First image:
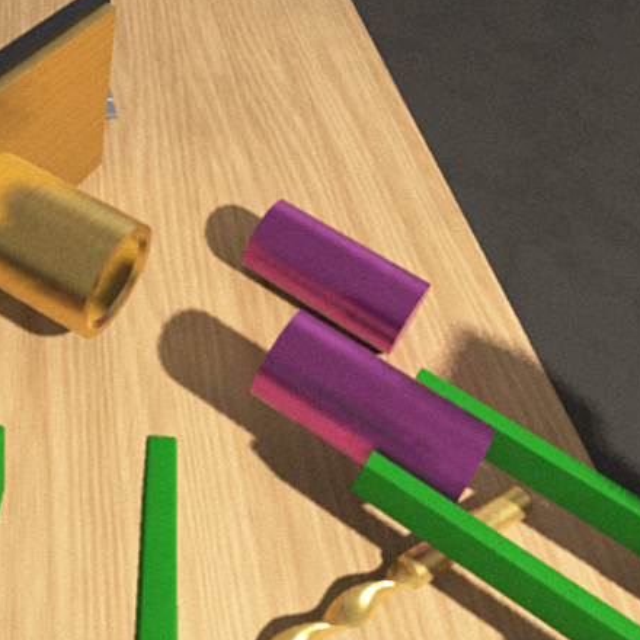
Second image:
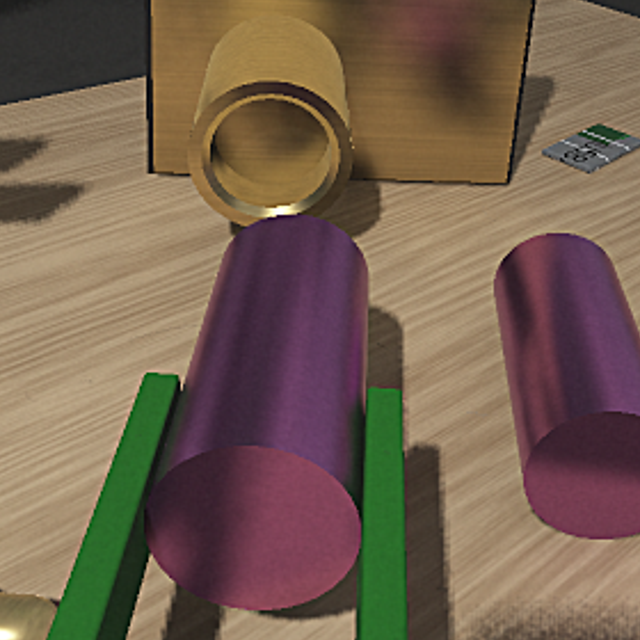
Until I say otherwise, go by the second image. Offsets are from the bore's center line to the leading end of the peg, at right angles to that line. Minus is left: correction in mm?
-5 mm

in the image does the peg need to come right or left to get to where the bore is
left

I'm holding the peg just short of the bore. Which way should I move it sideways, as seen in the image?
Left.

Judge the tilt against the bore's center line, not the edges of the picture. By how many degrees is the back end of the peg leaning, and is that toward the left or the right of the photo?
5°, toward the left.

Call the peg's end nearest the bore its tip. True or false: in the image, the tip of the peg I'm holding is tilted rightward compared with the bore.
True

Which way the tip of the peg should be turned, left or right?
It should be turned to the left.
